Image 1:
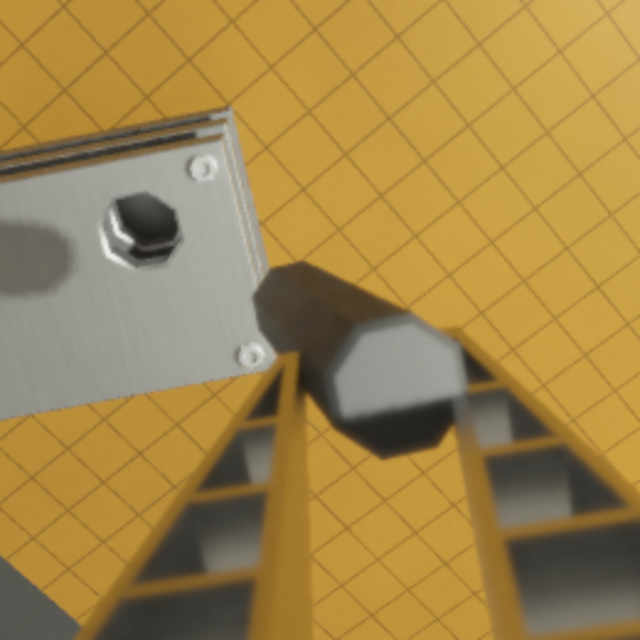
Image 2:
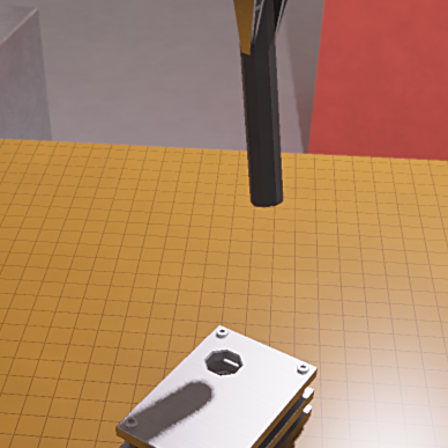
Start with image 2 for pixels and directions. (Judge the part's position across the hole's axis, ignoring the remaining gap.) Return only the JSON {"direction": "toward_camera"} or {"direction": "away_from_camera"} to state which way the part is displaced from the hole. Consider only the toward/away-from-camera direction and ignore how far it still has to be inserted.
{"direction": "away_from_camera"}

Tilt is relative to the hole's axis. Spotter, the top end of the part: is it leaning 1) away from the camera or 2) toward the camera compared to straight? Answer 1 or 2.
1

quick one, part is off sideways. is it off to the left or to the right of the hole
to the right

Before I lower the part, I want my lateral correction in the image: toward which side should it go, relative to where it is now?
The left.

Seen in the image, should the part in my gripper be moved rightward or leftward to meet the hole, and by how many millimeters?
Leftward, 17 mm

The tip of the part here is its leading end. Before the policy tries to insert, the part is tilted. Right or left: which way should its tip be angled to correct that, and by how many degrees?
Left, 7 degrees

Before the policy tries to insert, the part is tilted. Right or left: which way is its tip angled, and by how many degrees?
Right, 7 degrees
